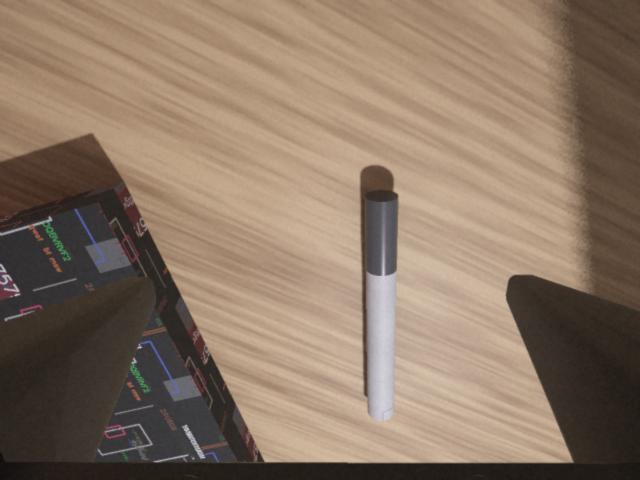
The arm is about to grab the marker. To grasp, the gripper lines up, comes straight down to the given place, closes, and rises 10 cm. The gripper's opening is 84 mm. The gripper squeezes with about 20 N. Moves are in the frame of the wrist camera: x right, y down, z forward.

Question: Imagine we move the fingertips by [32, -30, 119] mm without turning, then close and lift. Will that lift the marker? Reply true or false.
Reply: true

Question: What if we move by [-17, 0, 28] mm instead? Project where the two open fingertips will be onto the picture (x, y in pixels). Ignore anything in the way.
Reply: [129, 279] and [411, 278]

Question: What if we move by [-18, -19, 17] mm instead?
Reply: [110, 213] and [415, 210]

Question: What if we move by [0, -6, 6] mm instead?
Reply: [163, 263] and [497, 261]
